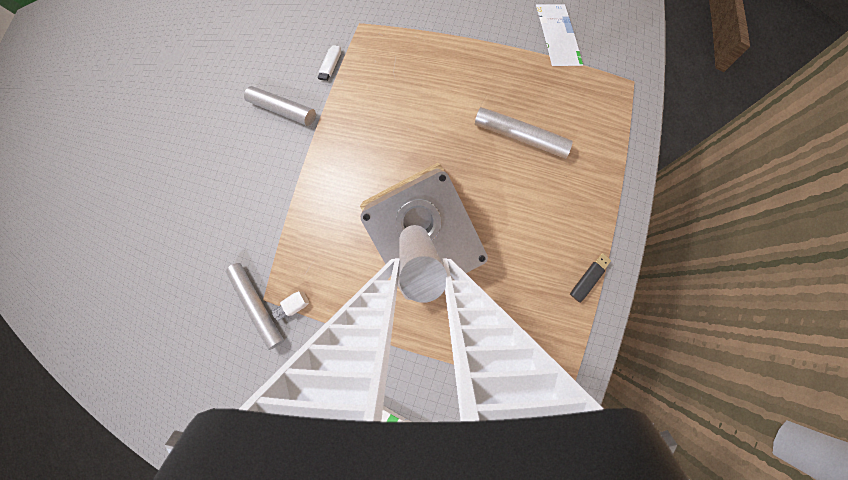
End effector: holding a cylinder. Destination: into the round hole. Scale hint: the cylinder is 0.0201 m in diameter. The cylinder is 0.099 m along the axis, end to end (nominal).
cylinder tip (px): [414, 240]
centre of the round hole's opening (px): [418, 222]
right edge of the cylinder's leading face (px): [429, 239]
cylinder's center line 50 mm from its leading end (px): [418, 255]
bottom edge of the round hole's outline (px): [418, 237]
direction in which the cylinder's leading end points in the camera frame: [-0.05, -0.18, 0.98]
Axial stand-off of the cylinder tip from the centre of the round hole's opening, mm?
Unclear from nearly end-on: probably 42 to 75 mm. A look from the side would settle it.
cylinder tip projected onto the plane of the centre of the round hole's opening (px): [411, 222]
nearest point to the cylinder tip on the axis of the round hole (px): [422, 240]
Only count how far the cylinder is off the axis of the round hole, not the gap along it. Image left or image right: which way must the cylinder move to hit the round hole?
Image right
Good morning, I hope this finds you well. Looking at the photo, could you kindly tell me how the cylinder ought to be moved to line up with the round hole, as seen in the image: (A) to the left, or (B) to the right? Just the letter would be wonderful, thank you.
B
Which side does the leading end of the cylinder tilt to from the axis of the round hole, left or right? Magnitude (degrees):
right, 0.1 degrees
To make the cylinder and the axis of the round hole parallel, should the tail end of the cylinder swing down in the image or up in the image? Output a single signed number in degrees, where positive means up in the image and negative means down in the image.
-4.2
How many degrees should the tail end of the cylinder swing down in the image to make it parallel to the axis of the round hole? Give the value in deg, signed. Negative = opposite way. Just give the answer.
+4.2
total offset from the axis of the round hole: 6 mm
